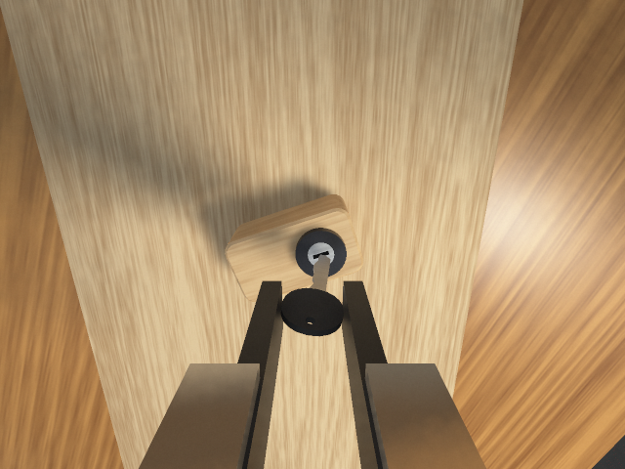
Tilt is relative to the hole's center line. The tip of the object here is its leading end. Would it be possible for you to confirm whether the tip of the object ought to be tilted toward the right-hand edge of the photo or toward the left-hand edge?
It ought to be tilted toward the left-hand edge.
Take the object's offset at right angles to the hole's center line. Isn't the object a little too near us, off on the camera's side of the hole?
Yes
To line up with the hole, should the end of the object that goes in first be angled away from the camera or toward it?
away
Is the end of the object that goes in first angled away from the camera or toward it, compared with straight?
toward
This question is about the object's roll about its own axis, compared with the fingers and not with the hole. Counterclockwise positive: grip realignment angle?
+8°
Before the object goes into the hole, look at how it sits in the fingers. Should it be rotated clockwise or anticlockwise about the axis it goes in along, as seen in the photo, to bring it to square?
It should be rotated anticlockwise.
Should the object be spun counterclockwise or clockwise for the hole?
Counterclockwise
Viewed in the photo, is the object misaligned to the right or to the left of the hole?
Right
